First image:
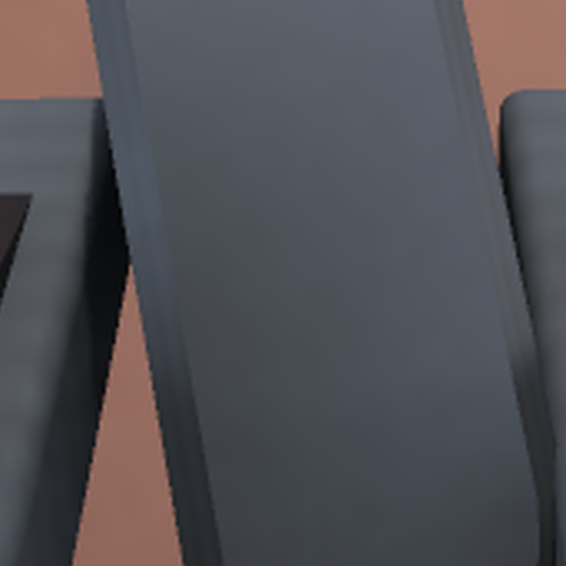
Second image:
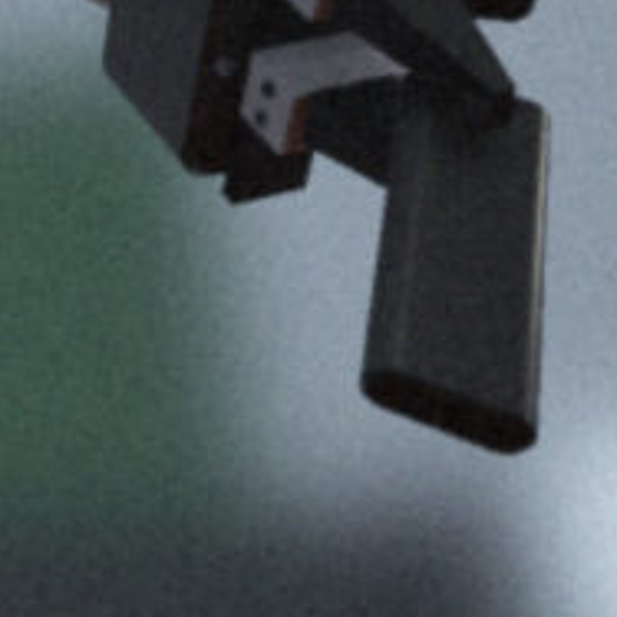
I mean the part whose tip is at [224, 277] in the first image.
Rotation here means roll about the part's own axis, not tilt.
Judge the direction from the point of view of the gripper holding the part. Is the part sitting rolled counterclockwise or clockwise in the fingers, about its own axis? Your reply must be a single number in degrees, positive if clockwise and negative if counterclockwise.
-10.3
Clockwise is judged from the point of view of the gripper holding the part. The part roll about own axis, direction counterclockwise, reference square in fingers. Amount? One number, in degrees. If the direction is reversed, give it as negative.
10.3
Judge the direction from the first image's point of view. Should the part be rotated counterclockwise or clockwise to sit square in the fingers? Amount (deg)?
10.3 degrees clockwise
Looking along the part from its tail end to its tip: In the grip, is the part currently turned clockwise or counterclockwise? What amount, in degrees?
10.3 degrees counterclockwise
